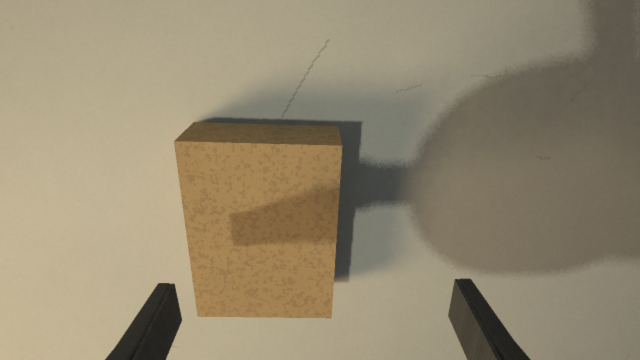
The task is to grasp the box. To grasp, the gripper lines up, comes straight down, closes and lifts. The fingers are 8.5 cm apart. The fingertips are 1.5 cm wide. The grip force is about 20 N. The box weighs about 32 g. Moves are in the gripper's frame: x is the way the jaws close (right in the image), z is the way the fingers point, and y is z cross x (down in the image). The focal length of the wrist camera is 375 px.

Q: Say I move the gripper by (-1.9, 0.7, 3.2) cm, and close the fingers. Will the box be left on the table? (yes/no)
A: yes

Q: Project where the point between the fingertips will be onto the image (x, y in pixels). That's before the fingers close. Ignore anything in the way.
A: (266, 258)

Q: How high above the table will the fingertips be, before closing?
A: 3.2 cm

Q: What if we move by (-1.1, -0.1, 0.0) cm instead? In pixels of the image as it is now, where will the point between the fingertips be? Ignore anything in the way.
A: (280, 298)

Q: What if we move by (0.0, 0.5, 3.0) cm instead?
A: (315, 255)
